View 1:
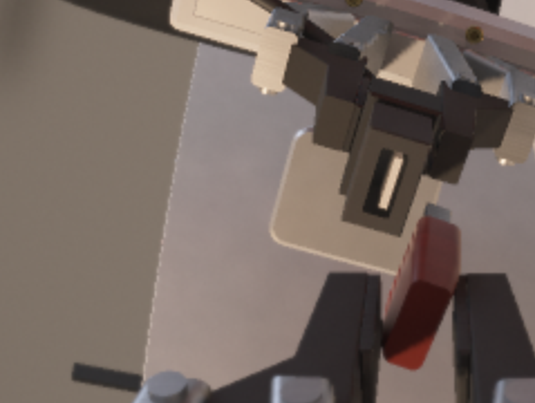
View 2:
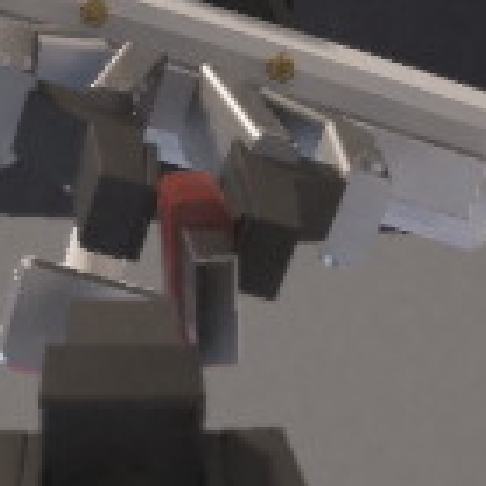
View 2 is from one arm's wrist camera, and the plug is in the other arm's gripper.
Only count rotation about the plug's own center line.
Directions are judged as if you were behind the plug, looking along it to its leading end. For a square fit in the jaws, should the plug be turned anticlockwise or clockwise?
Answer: Anticlockwise
